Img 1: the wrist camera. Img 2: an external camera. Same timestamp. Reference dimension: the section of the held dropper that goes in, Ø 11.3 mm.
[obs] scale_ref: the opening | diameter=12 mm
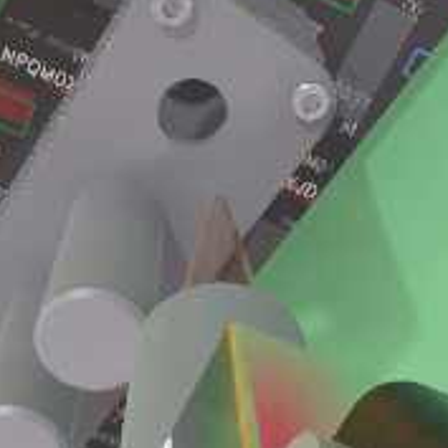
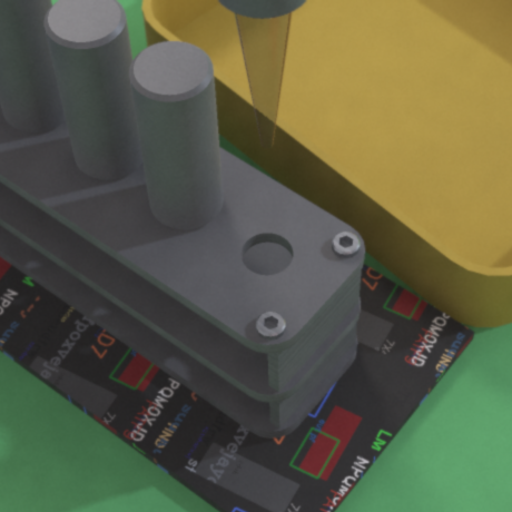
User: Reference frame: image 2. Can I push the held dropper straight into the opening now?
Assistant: No. Move the held dropper 0.7 mm left and 4.7 mm farther from the camera. Then slide it straight in.
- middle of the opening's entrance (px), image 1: (192, 113)
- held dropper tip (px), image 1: (219, 202)
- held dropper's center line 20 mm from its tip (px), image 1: (219, 266)
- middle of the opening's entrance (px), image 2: (267, 253)
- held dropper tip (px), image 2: (267, 144)
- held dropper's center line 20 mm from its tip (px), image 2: (265, 73)
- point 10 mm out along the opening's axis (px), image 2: (266, 227)
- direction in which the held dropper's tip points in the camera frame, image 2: [-0.03, 0.58, 0.82]
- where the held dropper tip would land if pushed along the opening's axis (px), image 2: (270, 270)
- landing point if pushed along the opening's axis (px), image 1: (219, 106)
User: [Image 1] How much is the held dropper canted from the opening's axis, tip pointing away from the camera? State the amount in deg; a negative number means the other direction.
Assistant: 0
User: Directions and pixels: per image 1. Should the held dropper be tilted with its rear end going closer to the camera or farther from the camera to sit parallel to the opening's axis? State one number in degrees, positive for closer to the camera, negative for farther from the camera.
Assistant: 0
